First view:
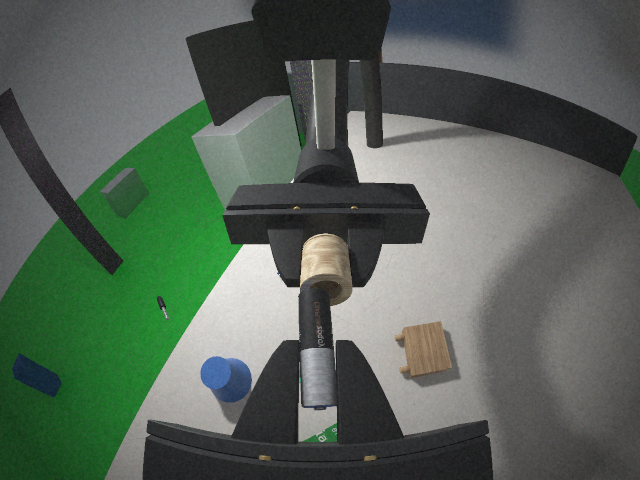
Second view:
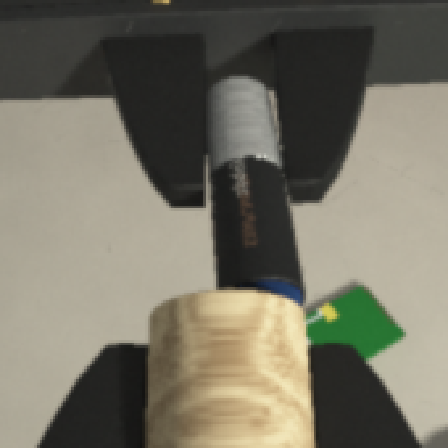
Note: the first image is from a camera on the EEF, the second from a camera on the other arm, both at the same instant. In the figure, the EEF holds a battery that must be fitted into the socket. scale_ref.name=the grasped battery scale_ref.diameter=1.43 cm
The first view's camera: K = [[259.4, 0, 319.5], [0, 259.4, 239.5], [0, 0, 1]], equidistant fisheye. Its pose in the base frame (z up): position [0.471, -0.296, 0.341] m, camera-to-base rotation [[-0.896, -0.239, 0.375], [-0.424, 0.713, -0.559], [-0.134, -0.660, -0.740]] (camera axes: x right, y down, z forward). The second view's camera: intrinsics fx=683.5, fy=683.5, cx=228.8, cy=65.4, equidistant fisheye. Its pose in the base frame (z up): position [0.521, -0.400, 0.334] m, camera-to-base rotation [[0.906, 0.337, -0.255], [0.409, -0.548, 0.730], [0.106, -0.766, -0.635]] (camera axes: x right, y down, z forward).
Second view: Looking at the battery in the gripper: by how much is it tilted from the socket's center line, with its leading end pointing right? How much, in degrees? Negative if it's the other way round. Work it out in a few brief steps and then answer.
Leading end at (262, 303)
50 mm back along its center line: (236, 102)
If it were straight, that would be at (249, 72)
The difference has a component of 13.2 px left
At about 4.82 px/mm, that's 13.2 / 4.82 = 2.7 mm
Its rear end leans asin(2.7 / 50) = 3° that way, so its leading end points right
Final answer: +3

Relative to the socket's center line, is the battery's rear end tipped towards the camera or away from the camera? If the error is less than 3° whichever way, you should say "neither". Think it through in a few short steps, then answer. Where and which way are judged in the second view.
Leading end at (262, 303)
50 mm back along its center line: (236, 102)
If it were straight, that would be at (249, 72)
The difference has a component of 26.7 px away from the camera
At about 3.12 px/mm, that's 26.7 / 3.12 = 8.6 mm
Its rear end leans asin(8.6 / 50) = 10° that way, so its leading end points towards the camera
Final answer: Away
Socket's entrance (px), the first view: (326, 291)
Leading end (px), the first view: (313, 295)
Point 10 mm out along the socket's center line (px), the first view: (326, 309)
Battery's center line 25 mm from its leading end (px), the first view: (316, 347)
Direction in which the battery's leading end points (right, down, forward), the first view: [-0.06, -0.77, 0.64]
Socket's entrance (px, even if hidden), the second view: (226, 318)
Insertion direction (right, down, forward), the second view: [0.03, 0.74, -0.67]
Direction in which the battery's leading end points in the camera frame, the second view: [0.07, 0.61, -0.79]
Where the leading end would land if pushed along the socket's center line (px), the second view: (263, 316)
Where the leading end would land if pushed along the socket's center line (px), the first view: (313, 291)

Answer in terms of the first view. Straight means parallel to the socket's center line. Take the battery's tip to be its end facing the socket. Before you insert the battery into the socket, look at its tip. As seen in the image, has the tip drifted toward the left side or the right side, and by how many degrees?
The left side, 3 degrees

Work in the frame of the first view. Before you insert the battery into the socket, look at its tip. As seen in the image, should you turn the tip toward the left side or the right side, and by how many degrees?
The right side, 3 degrees
